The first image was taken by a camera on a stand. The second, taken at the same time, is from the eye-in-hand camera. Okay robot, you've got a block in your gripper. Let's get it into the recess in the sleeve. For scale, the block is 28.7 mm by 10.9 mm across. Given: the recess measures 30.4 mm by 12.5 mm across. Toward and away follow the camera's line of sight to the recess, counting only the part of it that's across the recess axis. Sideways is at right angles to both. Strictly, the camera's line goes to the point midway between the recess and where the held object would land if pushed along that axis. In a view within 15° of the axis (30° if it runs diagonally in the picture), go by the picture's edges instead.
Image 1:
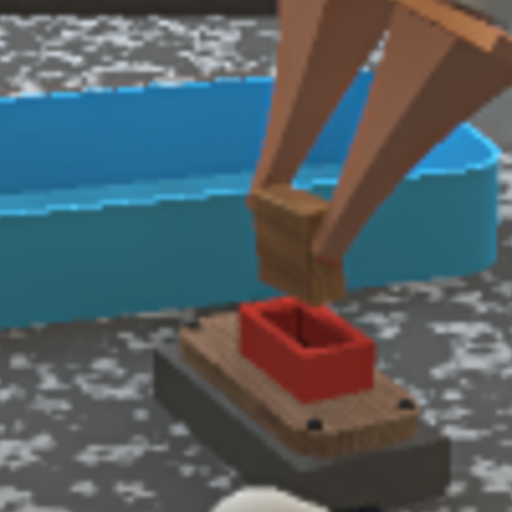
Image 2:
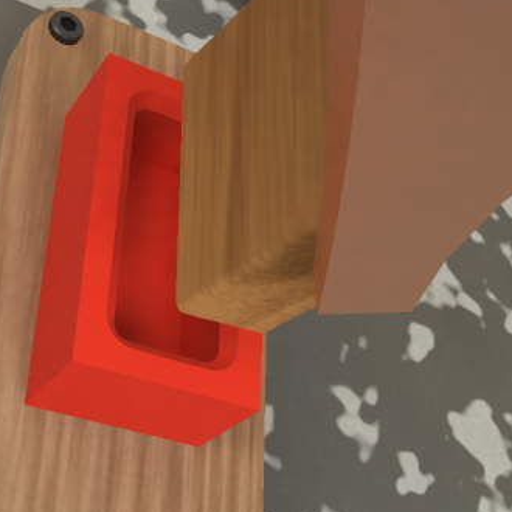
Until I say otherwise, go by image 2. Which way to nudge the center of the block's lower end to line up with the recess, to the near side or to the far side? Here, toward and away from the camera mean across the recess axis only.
far side

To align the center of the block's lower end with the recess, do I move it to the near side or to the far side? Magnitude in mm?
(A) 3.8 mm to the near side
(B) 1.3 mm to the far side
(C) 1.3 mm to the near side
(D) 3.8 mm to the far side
B

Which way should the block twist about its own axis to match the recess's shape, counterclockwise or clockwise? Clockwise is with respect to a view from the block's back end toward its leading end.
clockwise

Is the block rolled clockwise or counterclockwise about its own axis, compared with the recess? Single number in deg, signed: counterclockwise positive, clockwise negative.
+4

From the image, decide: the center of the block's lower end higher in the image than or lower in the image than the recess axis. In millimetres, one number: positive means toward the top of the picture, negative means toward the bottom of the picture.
-0.9

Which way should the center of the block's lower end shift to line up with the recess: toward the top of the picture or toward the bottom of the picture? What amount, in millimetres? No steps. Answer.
up, 0.9 mm

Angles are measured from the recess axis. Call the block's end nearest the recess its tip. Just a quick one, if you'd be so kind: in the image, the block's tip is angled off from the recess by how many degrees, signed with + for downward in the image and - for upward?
-5°

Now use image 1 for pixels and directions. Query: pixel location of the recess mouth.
x=305, y=324

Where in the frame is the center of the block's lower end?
x=302, y=290

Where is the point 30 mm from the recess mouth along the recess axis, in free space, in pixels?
x=305, y=219

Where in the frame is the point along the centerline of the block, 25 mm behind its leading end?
x=294, y=201

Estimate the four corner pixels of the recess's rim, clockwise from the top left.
x=259, y=309, x=300, y=301, x=352, y=339, x=310, y=347

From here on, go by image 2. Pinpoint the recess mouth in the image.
x=181, y=223

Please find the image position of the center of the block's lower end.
x=222, y=195

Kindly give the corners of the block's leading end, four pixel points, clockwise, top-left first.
x=185, y=66, x=262, y=96, x=262, y=331, x=177, y=309

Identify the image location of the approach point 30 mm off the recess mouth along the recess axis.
x=341, y=66

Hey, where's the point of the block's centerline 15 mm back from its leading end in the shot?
x=313, y=128

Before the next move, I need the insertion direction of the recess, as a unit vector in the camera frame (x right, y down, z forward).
[-0.46, 0.39, 0.80]

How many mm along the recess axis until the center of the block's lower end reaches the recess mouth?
9.3 mm

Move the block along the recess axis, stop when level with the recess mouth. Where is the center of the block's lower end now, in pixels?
x=180, y=235

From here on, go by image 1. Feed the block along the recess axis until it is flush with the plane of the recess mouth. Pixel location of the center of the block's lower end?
x=302, y=322
